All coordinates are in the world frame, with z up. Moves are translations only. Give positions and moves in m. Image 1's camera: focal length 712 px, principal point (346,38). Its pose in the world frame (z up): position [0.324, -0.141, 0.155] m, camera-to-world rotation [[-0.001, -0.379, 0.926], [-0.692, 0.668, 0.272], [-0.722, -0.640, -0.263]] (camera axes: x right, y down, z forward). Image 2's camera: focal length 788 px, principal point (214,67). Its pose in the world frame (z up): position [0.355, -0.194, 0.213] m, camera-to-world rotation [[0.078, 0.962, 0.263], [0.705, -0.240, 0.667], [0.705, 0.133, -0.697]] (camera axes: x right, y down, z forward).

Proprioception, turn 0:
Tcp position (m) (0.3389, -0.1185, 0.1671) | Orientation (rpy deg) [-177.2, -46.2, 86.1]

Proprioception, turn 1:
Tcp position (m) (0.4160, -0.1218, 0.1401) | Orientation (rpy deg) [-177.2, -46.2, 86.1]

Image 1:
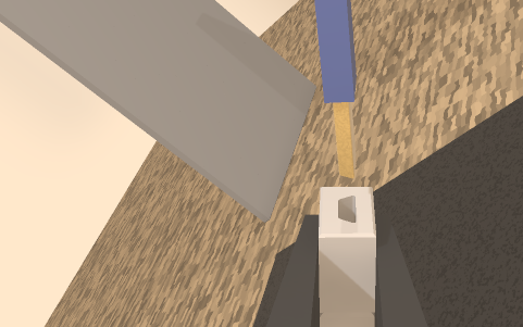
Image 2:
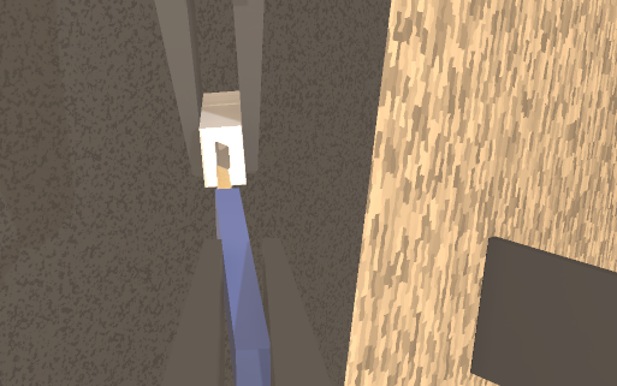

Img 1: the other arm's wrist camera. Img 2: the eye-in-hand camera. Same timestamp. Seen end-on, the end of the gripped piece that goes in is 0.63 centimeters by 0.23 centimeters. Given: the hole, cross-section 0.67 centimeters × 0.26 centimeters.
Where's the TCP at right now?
(0.4160, -0.1218, 0.1401)
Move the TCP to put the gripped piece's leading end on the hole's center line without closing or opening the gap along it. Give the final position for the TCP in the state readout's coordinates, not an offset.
(0.4137, -0.1217, 0.1402)
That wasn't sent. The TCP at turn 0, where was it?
(0.3389, -0.1185, 0.1671)
